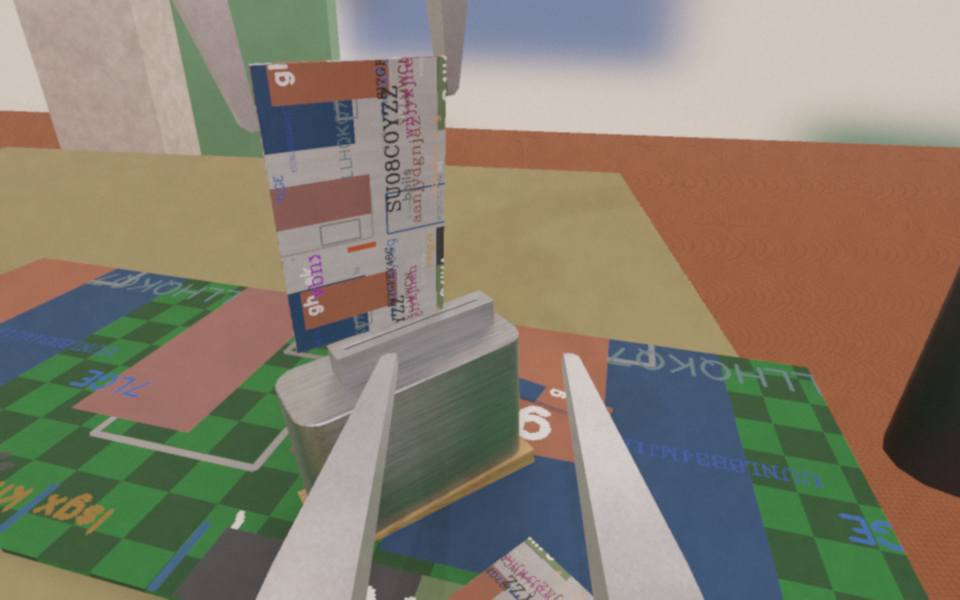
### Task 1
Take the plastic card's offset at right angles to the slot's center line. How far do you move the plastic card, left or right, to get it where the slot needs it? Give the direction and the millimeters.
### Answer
14 mm right

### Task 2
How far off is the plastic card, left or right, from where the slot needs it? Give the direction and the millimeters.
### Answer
14 mm left

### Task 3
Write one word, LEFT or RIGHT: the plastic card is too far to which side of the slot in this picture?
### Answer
LEFT

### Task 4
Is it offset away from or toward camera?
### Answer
Toward

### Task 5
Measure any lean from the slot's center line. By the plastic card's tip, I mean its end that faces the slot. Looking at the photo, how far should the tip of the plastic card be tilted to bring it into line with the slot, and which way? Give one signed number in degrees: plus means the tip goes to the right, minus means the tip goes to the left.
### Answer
5°

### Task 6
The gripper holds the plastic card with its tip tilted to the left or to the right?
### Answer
The tip is tilted to the left.

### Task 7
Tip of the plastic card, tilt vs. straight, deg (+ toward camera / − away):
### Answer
-3°

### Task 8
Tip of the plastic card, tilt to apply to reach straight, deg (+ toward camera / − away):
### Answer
3°

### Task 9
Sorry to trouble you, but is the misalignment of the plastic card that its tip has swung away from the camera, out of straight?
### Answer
Yes
